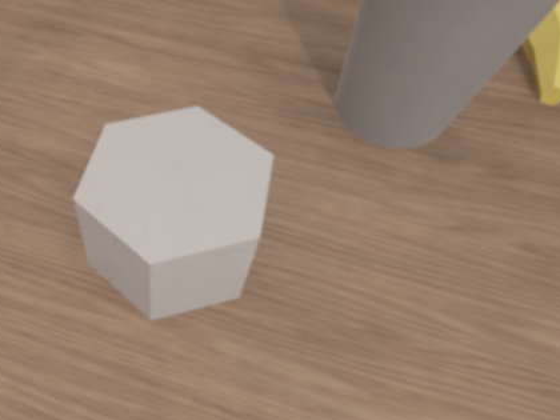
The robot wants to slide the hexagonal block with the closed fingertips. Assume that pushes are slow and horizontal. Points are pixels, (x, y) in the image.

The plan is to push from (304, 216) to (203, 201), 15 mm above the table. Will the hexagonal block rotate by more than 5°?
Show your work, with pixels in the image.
In the image, it goes mostly left.
The center of mass is at (174, 213). Projected to the push's height, it's at (173, 224).
The push's line passes above the center of mass.
Pushing left, above the center of mass, turns it counterclockwise.
Answer: Yes.
